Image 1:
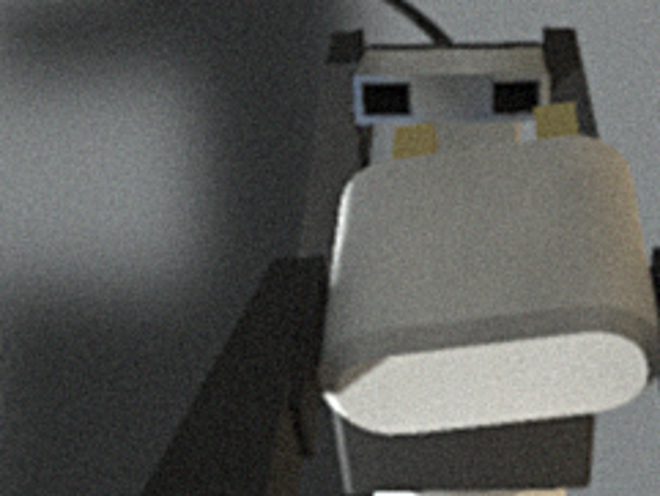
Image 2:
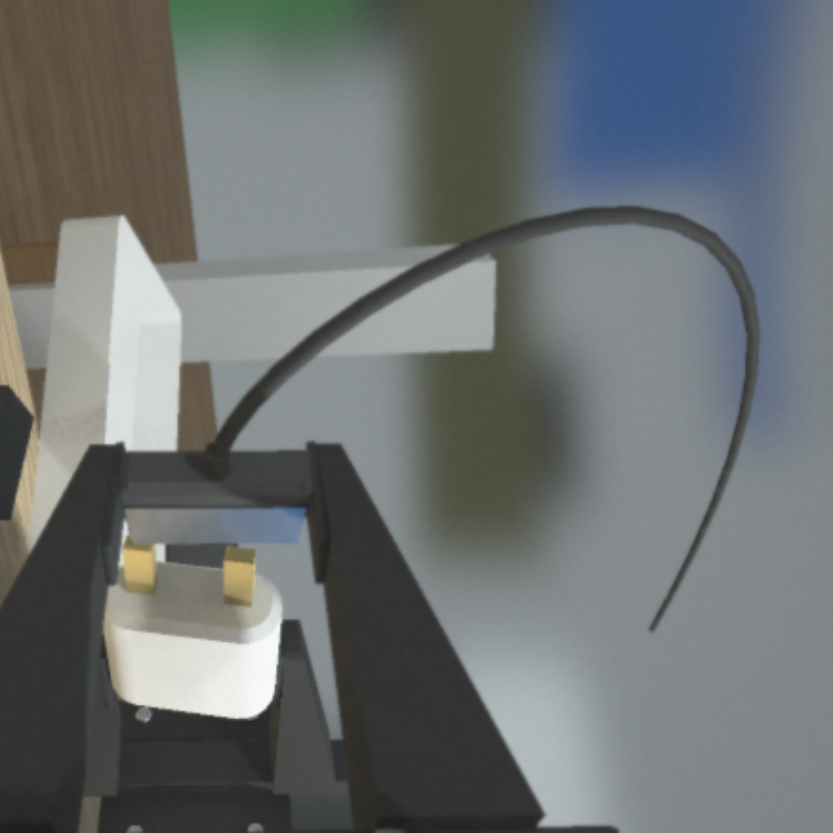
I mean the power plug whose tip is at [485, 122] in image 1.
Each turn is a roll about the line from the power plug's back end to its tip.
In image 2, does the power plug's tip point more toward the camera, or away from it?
Toward

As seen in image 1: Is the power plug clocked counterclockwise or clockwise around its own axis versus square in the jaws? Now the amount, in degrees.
9 degrees counterclockwise

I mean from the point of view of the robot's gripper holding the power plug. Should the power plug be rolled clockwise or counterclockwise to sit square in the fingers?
Clockwise
